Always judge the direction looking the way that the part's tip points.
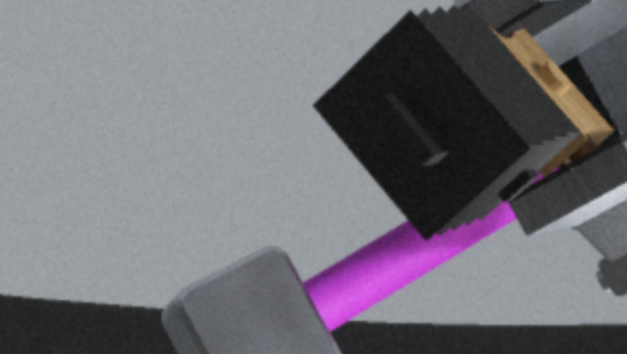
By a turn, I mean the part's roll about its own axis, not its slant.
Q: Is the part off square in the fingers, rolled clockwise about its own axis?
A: yes
